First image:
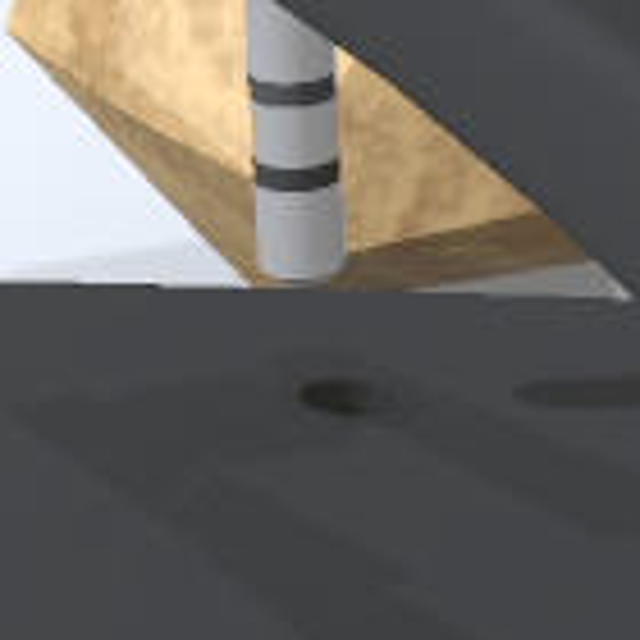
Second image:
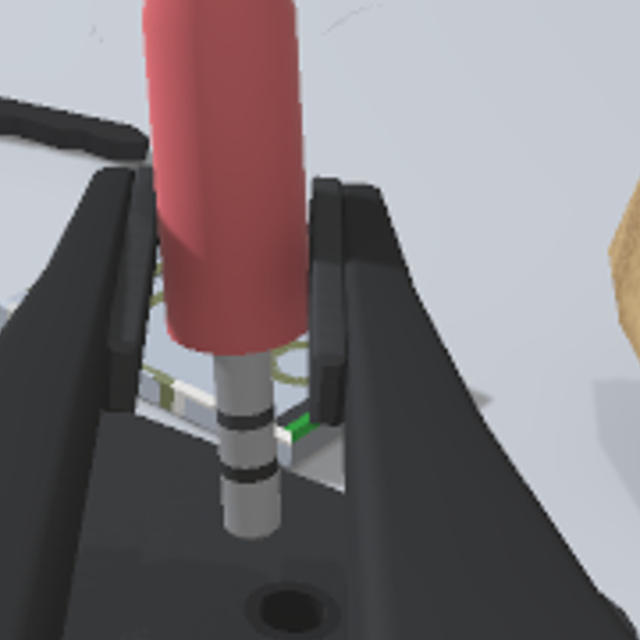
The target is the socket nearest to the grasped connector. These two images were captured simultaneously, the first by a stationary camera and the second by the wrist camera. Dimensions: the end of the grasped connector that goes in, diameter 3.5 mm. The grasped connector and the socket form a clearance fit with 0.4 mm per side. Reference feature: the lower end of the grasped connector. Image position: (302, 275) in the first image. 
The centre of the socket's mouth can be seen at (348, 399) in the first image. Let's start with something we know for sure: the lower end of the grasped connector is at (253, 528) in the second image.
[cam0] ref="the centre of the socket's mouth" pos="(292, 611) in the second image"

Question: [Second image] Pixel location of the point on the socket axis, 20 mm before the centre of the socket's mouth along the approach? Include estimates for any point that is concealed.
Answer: (316, 326)
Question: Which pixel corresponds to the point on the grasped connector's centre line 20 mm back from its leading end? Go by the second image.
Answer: (233, 228)
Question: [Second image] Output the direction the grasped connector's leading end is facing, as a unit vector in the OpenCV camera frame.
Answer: [0.05, 0.95, 0.31]
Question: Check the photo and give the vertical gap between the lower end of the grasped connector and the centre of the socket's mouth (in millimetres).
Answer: 6
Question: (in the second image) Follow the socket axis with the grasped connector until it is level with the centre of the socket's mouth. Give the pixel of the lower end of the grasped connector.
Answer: (247, 606)
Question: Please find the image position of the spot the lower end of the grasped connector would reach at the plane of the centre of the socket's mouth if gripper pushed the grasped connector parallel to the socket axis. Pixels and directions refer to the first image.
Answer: (292, 407)
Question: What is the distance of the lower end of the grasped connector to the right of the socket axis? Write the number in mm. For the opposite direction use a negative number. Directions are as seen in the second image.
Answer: -3
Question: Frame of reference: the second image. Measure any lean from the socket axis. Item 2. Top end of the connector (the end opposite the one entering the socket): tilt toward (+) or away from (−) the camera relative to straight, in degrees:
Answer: -2°
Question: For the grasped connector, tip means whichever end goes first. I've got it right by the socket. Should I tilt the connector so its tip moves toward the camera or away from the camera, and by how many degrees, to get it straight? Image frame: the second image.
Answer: Tip away from the camera, 2°
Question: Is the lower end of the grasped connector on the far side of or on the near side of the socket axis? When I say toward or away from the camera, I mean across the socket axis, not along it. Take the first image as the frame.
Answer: Near side
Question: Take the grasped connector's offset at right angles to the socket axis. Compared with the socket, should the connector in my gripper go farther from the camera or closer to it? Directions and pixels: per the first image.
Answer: It should go farther from the camera.
